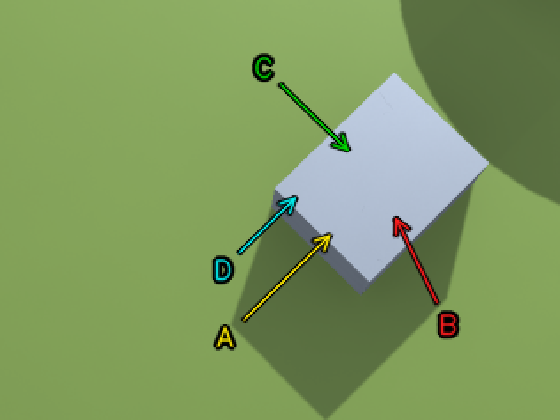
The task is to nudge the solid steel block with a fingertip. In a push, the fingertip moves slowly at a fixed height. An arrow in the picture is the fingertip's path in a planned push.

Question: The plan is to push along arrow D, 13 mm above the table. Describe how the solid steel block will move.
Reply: It slides, and turns clockwise by about 10° (seen from above).
